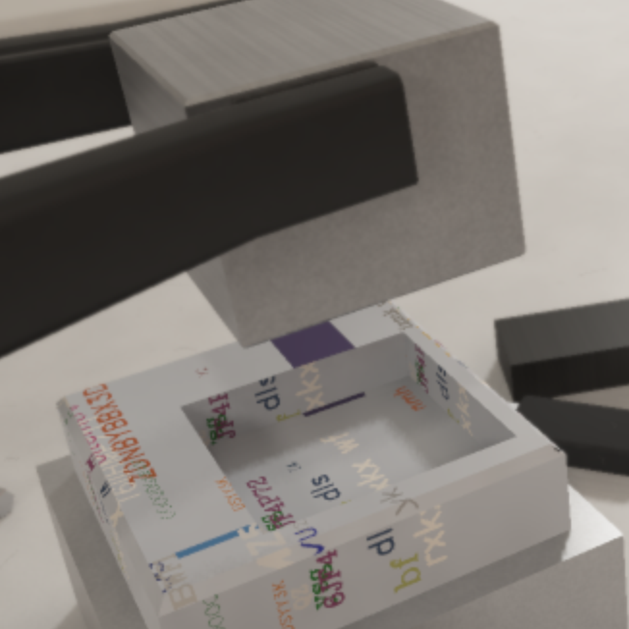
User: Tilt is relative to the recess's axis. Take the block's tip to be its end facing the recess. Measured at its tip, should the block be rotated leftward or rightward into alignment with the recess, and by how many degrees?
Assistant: Leftward, 2°
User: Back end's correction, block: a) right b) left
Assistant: a
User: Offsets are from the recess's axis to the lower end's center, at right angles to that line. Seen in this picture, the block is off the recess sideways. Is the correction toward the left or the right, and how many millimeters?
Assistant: Toward the left, 3.7 mm
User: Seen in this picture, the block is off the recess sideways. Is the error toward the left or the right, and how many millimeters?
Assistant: Toward the right, 3.7 mm
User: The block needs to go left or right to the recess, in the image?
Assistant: Left
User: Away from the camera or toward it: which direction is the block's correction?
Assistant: Away from the camera.
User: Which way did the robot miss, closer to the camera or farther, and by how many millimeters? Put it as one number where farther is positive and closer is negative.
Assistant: -7.6 mm
